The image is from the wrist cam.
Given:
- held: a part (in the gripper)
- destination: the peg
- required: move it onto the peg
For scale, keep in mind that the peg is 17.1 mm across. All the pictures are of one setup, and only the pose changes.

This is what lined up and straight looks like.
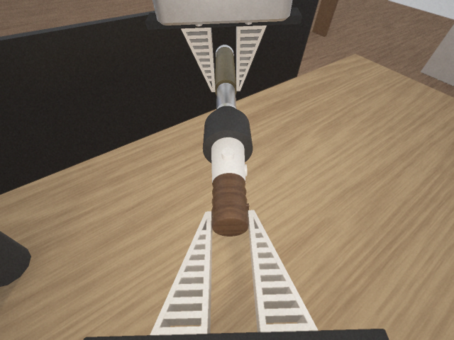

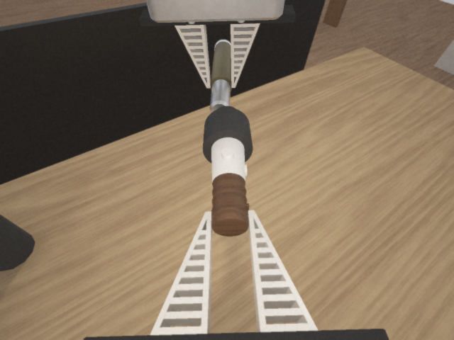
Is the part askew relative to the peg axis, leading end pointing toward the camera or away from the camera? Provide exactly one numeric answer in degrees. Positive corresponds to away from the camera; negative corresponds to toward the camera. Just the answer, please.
2
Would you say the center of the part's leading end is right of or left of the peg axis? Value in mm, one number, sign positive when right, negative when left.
5.9
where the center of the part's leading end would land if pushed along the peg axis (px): (226, 110)
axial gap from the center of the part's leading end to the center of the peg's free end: 9.4 mm
